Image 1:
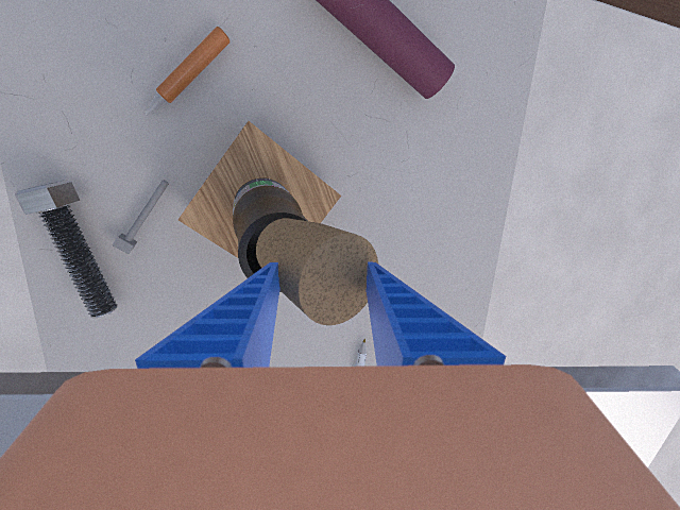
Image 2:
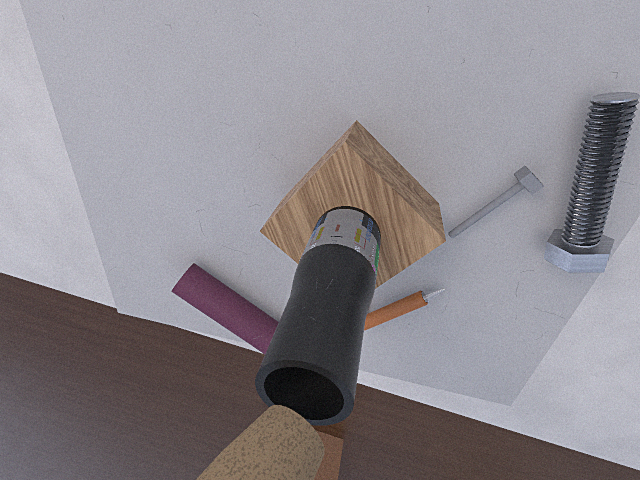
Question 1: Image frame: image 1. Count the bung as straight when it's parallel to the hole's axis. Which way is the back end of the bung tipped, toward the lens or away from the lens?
Away from the lens
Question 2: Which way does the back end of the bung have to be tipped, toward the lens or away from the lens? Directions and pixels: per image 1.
Toward the lens
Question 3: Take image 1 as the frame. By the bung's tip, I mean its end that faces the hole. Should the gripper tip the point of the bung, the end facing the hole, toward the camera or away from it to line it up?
Away from it
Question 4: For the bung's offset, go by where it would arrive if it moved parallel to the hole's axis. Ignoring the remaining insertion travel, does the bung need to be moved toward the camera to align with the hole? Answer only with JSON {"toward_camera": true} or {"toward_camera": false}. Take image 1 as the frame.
{"toward_camera": false}
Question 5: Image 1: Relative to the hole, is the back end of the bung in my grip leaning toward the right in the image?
Yes
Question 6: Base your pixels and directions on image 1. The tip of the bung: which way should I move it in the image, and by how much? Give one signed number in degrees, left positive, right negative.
-18°
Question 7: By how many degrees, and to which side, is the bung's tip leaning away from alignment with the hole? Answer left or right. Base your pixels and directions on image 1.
18 degrees, left
